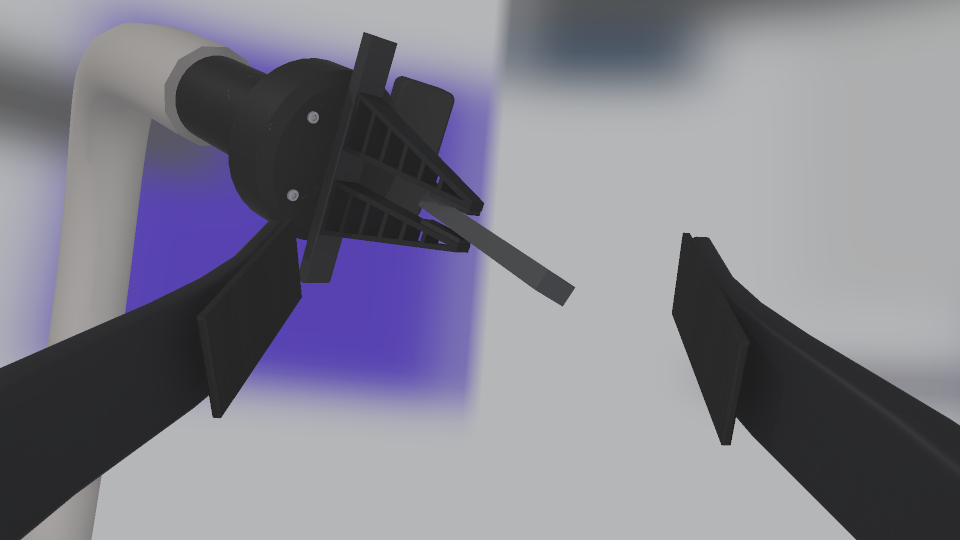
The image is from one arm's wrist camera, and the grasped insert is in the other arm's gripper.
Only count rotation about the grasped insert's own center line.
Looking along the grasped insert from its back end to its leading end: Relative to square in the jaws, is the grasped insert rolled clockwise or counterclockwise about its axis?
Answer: counterclockwise

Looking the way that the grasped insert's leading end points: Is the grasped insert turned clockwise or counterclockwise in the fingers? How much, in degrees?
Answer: counterclockwise, 18 deg

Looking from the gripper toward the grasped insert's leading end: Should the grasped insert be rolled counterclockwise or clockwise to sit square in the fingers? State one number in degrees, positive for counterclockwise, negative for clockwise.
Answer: -18

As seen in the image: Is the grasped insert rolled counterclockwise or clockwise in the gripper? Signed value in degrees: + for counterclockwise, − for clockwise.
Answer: -18
